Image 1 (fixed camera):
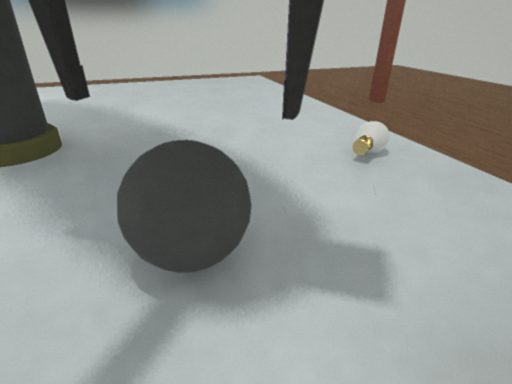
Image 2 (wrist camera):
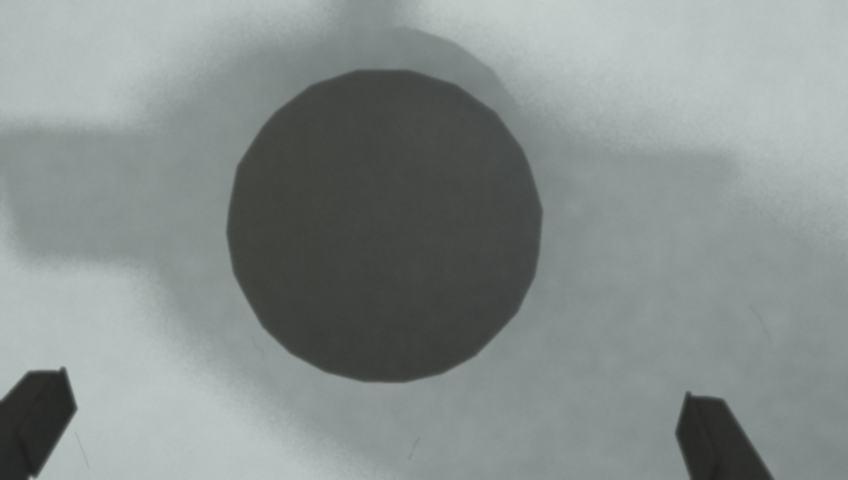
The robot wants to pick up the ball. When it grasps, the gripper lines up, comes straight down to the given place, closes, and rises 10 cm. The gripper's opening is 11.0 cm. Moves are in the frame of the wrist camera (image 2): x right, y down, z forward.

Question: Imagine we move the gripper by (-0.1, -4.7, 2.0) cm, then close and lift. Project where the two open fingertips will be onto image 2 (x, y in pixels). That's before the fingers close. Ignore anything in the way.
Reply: (114, 141) and (643, 160)

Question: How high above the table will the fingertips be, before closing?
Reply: 5.0 cm

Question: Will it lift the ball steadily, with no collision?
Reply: No

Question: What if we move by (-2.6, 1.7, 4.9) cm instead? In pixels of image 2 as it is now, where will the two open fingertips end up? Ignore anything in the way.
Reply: (57, 417) and (504, 435)

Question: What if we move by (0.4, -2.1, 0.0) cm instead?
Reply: (94, 272) and (702, 295)

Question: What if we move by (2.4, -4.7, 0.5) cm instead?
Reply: (213, 133) and (802, 153)

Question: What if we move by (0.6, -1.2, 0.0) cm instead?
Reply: (103, 320) and (711, 344)
